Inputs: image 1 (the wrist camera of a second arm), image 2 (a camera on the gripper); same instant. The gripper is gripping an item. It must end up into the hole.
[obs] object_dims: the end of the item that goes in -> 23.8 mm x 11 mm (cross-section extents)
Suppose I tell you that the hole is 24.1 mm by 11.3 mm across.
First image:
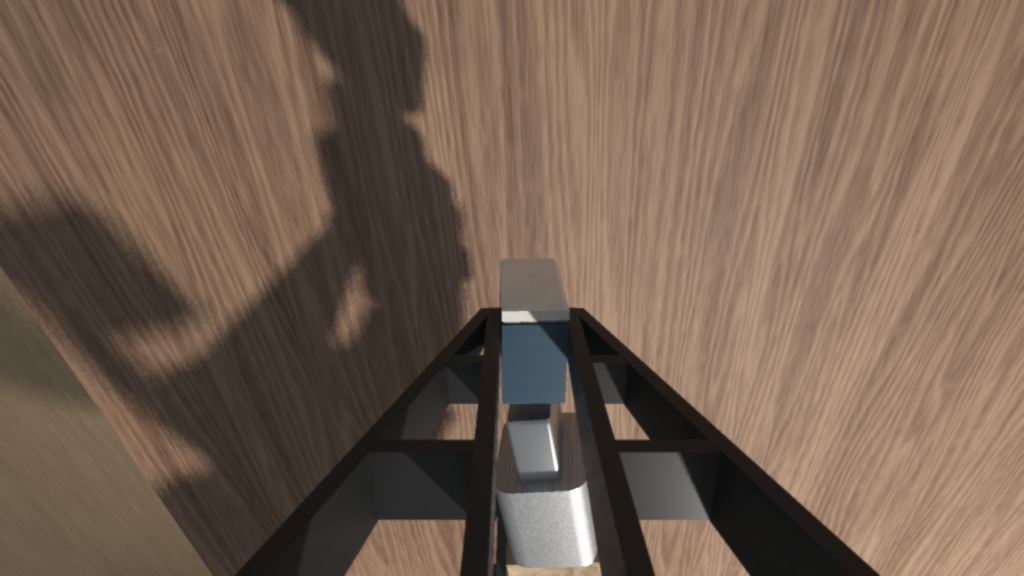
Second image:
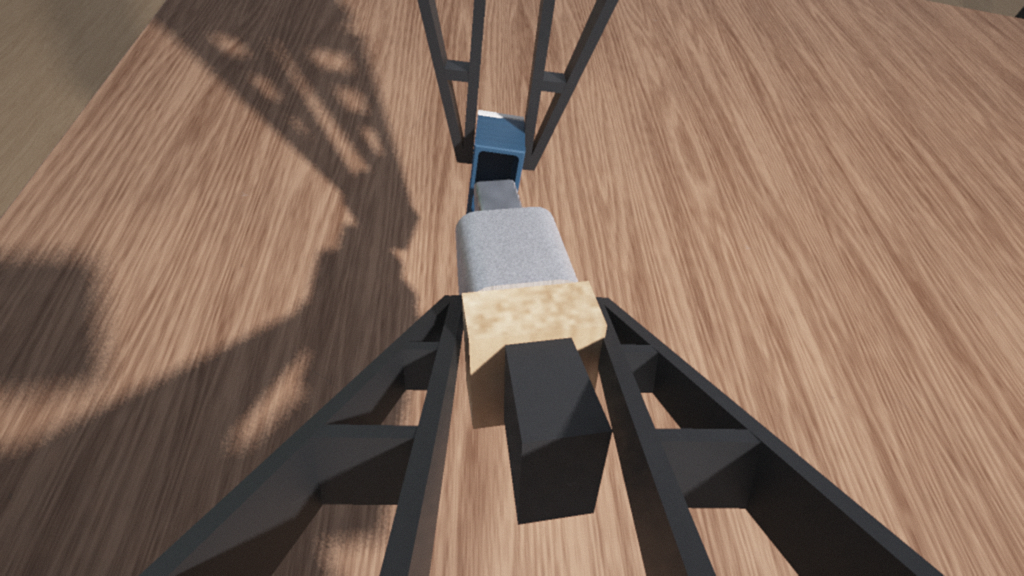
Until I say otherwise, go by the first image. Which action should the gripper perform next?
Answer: Swing the item's back end 10 degrees left, pivoting on its tip. Turn it 8 degrees clockwise, as seen from its back end. Move the item 0.0031 m towards the camera. Then guide it straight in.
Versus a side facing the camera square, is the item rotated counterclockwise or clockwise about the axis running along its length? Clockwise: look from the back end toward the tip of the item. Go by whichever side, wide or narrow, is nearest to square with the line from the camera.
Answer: counterclockwise
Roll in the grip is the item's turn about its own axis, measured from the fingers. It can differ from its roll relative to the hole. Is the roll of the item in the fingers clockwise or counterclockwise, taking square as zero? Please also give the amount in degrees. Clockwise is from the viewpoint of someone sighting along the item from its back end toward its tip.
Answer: 0 degrees
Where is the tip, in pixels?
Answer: x=531, y=391
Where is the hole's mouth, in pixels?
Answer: x=530, y=371
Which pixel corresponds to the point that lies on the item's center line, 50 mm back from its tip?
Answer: x=557, y=530
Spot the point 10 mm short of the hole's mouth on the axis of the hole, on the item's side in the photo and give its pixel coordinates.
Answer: x=529, y=404
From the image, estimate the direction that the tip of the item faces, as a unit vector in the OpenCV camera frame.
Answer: [-0.17, -0.89, -0.43]
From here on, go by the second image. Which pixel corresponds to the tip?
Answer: x=493, y=215
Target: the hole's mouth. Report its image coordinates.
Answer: x=493, y=191
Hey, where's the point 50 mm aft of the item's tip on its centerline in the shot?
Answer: x=526, y=345
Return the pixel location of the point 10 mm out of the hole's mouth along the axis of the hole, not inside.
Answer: x=492, y=209
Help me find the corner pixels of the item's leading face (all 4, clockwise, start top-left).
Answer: x=474, y=182, x=513, y=179, x=511, y=246, x=476, y=249
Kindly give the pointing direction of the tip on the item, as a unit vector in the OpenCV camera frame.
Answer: [-0.17, -0.65, 0.74]
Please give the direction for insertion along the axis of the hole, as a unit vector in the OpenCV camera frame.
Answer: [0.00, -0.64, 0.77]
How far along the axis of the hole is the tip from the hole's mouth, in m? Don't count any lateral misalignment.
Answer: 0.0082 m
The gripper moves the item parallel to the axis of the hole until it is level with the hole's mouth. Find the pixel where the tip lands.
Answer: x=494, y=200
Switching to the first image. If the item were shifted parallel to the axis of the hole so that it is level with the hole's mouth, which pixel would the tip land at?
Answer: x=531, y=364
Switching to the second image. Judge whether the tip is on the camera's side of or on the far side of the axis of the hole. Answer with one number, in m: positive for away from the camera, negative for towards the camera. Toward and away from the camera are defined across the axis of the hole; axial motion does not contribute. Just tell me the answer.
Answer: +0.0031
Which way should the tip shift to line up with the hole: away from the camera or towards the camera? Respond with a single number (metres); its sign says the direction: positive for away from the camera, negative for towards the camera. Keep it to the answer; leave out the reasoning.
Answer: -0.0031
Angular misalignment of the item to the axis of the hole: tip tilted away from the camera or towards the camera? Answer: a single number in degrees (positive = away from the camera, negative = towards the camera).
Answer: -1
